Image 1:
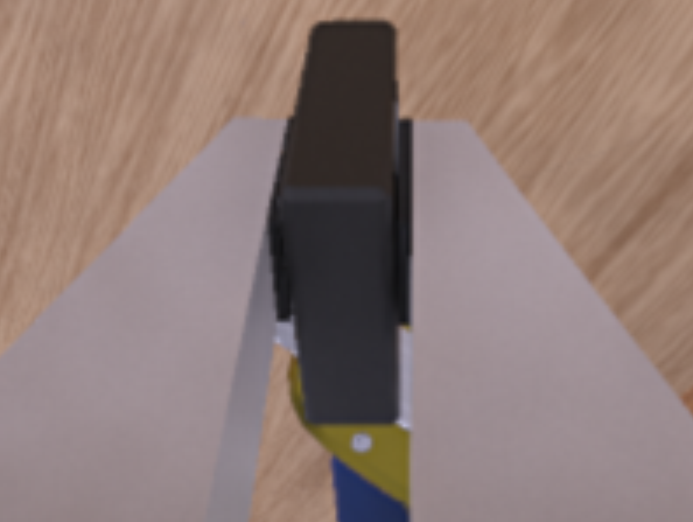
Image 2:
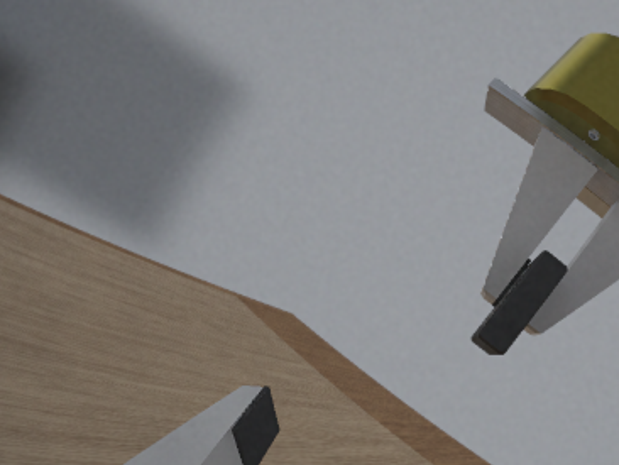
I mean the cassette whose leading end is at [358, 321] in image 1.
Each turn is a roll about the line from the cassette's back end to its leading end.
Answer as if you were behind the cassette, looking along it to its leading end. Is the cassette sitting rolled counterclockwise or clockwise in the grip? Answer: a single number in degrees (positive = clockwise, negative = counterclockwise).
0.0
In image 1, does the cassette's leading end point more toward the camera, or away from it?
Away
